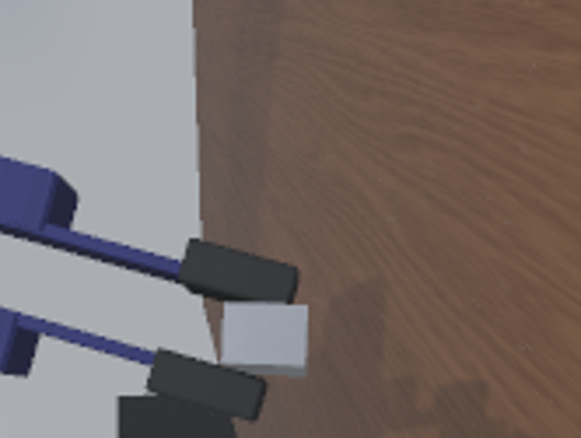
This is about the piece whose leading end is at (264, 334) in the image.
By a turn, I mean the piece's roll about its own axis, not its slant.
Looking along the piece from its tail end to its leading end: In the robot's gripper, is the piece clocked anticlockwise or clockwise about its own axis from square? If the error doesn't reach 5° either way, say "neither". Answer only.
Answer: Clockwise

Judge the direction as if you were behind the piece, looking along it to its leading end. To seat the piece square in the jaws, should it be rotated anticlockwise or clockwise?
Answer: Anticlockwise

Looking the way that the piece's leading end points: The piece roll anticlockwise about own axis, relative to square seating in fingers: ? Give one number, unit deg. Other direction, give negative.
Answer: -14

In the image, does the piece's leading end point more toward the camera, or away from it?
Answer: Toward

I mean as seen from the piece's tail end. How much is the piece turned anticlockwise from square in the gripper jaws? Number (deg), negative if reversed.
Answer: -14
